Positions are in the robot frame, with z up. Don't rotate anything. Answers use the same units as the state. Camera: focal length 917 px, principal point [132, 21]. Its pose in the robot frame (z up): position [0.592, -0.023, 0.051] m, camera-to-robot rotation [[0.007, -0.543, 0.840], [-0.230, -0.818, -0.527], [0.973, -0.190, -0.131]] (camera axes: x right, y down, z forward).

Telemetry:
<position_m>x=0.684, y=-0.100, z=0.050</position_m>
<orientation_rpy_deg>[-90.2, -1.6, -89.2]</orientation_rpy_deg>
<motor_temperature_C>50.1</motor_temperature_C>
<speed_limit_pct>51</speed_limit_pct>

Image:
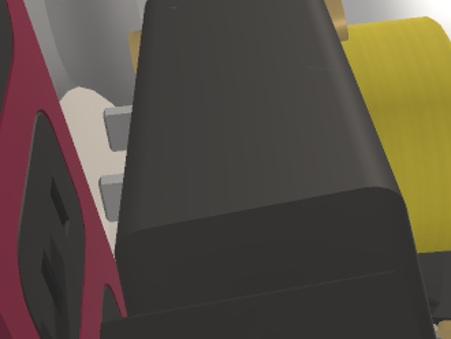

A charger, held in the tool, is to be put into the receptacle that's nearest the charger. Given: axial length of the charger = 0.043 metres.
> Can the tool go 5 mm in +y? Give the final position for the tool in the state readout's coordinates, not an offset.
x=0.684, y=-0.095, z=0.050
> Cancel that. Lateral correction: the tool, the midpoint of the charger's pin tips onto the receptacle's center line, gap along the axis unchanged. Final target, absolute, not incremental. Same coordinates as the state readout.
x=0.678, y=-0.107, z=0.050
